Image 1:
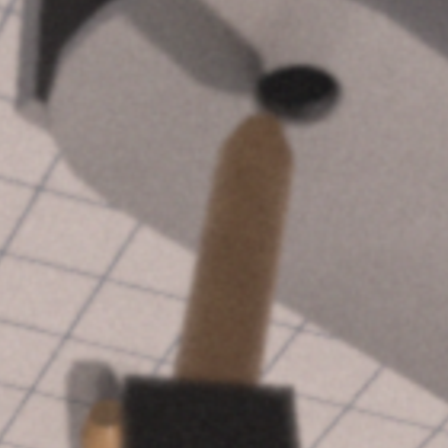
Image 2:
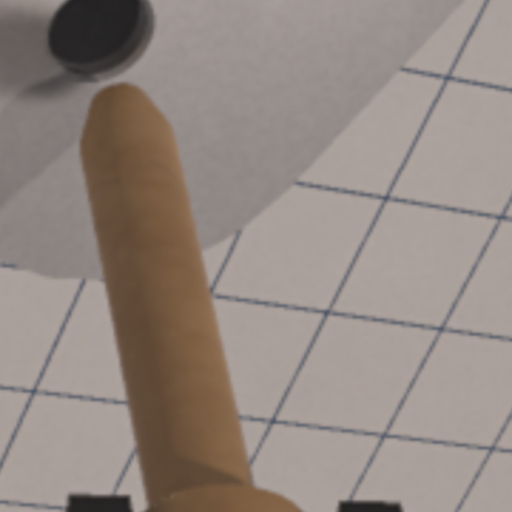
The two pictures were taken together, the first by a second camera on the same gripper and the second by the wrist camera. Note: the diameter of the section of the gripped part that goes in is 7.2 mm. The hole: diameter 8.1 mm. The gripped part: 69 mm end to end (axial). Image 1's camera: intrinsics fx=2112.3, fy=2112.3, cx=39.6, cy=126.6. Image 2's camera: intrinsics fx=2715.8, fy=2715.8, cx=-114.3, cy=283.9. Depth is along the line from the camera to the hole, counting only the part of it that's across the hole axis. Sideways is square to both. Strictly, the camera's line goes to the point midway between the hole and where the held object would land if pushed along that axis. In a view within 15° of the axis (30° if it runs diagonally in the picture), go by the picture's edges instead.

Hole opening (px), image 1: x=297, y=95
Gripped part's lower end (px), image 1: x=261, y=132
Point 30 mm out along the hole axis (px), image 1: x=310, y=351
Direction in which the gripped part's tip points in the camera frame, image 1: [0.19, -0.59, 0.78]
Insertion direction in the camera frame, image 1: [0.04, -0.75, 0.66]
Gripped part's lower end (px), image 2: x=119, y=105
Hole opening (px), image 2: x=99, y=32
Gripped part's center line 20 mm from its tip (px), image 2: x=158, y=292
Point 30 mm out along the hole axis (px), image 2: x=246, y=254
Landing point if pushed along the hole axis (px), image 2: x=98, y=72
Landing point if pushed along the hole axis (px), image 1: x=259, y=94
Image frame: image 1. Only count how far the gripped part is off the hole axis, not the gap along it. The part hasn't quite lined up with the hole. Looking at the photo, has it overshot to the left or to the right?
It has overshot to the left.
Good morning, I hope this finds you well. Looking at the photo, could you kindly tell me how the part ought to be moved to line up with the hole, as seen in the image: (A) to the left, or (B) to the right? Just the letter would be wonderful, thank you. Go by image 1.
B
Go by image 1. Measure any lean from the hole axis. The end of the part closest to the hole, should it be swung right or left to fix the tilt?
It should be swung left.
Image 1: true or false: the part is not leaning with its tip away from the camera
false
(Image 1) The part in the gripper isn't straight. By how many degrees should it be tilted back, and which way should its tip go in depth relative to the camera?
12°, tip toward the camera
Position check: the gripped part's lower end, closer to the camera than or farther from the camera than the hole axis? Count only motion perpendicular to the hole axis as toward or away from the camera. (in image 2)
Farther
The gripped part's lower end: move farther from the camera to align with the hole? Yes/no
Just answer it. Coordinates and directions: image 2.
No
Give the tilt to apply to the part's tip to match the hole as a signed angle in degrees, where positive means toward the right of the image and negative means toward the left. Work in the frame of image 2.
-14°
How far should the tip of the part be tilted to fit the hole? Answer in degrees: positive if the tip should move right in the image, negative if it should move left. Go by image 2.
-14°
